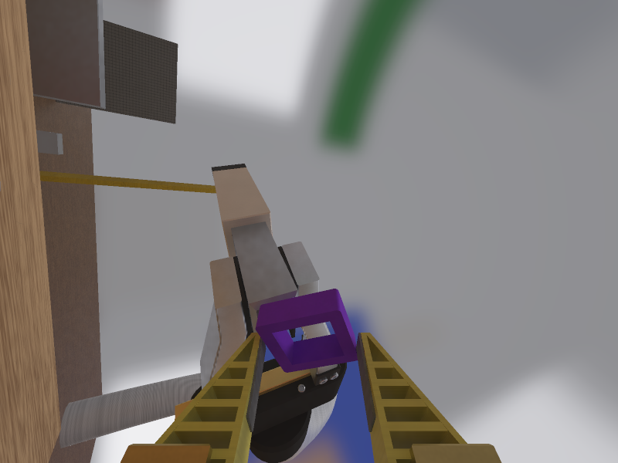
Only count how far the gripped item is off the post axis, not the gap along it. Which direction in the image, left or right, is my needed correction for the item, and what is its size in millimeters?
Left, 9.9 mm

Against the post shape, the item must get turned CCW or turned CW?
CW

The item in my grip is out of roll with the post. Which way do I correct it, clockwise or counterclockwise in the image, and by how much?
Clockwise, by 17.5°.

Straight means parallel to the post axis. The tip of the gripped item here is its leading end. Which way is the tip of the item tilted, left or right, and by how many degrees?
Right, 21.1 degrees

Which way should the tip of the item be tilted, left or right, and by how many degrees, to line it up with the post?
Left, 21.1 degrees

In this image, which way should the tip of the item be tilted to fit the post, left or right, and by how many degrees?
Left, 21.1 degrees

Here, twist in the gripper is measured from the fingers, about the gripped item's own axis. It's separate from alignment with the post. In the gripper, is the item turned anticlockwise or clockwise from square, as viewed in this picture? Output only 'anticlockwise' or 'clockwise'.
anticlockwise

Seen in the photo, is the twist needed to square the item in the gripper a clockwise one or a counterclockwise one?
It's a clockwise twist.
